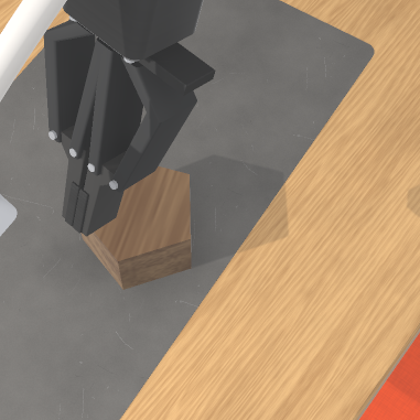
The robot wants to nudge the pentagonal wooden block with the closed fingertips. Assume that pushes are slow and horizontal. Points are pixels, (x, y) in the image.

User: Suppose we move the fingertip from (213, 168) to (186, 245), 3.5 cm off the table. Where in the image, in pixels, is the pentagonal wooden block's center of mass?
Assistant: (140, 222)

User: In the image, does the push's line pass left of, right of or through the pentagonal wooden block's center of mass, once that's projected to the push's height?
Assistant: Right of it

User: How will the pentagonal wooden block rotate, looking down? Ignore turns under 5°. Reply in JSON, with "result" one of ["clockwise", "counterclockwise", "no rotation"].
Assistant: {"result": "clockwise"}
